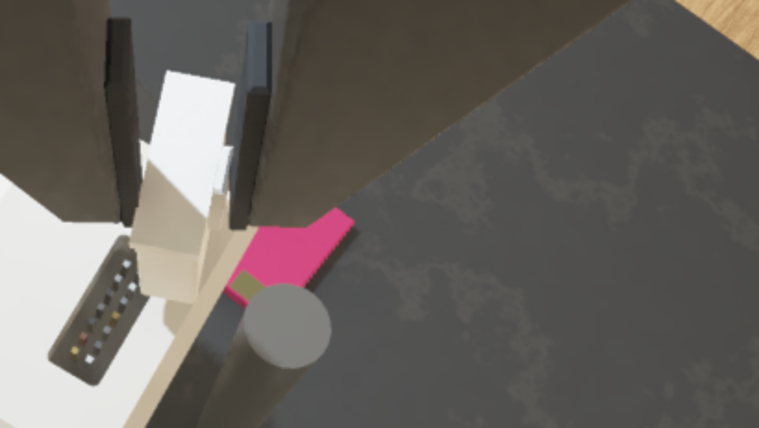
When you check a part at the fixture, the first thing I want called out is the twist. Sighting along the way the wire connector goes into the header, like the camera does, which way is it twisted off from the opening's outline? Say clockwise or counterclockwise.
counterclockwise

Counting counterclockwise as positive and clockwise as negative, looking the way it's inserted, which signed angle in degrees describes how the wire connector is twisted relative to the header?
18°

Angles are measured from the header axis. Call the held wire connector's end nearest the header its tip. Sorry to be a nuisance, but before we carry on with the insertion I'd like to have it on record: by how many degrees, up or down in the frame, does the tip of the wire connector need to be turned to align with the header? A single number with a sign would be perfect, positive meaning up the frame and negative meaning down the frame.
+5°

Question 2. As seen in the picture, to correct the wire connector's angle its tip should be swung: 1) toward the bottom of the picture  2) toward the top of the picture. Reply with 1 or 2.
2

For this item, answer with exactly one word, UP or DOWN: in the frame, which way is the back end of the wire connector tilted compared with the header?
UP

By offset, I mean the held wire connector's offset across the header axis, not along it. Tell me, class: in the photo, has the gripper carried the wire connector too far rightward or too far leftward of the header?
It has carried it too far rightward.

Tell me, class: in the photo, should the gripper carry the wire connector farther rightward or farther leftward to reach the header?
It should carry it farther leftward.

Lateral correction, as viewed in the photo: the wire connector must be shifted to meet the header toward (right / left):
Left

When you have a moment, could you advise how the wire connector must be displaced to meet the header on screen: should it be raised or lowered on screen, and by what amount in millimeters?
Lowered, 9 mm

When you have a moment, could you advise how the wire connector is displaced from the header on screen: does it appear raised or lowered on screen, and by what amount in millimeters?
Raised, 9 mm

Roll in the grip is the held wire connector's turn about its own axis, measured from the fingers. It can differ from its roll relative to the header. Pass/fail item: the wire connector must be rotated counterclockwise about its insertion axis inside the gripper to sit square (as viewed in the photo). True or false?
True

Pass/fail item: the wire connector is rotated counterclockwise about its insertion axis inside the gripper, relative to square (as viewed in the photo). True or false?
False

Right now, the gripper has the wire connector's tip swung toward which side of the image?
Right

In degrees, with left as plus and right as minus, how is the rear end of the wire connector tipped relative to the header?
+5°
